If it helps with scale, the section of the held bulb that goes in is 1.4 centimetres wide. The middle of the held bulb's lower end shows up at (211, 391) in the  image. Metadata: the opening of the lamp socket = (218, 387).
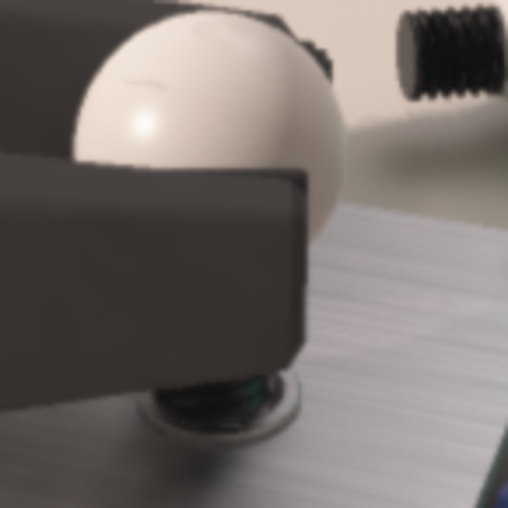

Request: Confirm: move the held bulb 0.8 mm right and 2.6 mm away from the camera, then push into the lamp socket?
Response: Not yet. Tilt the held bulb's top 3 deg away from the camera, pivoting on its leading end. Then make that move, and push it straight in.
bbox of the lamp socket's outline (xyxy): [152, 350, 285, 427]
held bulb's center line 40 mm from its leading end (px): (211, 68)
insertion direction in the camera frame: [0.01, 0.79, 0.62]
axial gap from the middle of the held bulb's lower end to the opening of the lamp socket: 1.4 mm
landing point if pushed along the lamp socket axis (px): (211, 401)
